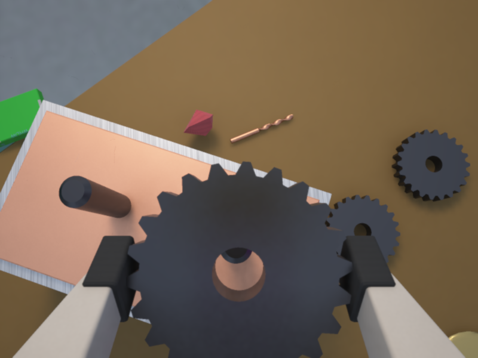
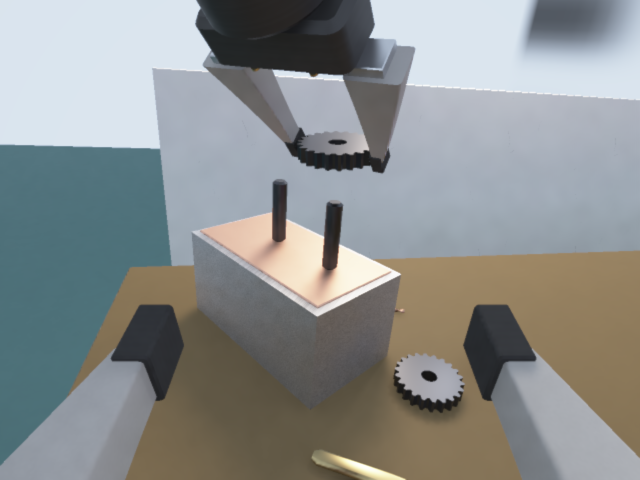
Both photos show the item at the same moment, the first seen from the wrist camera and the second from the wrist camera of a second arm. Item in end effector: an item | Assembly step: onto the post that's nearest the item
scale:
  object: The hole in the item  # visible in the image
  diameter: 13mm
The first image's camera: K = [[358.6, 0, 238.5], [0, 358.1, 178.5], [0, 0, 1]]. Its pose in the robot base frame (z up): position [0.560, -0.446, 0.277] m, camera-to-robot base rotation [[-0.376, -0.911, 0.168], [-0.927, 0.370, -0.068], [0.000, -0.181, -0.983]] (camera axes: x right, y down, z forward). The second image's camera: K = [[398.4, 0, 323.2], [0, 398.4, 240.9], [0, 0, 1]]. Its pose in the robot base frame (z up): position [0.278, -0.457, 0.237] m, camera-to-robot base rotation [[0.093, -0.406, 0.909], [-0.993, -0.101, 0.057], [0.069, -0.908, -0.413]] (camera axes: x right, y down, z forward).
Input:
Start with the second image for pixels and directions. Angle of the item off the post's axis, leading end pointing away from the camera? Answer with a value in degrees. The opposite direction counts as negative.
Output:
+6

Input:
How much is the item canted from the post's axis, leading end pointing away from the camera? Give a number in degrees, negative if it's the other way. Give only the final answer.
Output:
+6

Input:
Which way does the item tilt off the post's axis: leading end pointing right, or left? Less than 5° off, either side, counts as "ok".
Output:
ok

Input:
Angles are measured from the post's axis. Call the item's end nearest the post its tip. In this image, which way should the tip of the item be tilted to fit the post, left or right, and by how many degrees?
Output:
Left, 4 degrees

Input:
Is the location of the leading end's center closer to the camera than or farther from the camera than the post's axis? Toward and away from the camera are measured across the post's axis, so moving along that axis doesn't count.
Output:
Closer

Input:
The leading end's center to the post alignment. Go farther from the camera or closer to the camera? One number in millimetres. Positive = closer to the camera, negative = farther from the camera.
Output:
-5.2

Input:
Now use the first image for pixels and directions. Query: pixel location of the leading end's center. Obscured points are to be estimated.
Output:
(239,266)

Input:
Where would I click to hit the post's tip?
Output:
(235,246)

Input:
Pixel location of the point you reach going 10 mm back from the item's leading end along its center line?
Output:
(238,273)

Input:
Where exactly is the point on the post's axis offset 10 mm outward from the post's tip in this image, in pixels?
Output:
(235,246)

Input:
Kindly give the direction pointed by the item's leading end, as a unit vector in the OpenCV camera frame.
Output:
[0.01, 0.05, 1.00]

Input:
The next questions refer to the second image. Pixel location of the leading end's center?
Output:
(337,157)

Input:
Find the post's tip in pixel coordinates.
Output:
(335,201)

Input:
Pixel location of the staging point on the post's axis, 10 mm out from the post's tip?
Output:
(336,188)

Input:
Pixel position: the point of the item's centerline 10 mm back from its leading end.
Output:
(337,142)

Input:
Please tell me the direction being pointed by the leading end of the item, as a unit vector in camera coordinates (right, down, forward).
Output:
[0.00, 0.86, 0.51]

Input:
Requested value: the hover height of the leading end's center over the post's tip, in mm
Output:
34.5

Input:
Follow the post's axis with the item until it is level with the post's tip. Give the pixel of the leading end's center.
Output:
(333,203)

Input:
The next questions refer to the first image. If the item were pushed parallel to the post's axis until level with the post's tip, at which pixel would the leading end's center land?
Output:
(239,260)
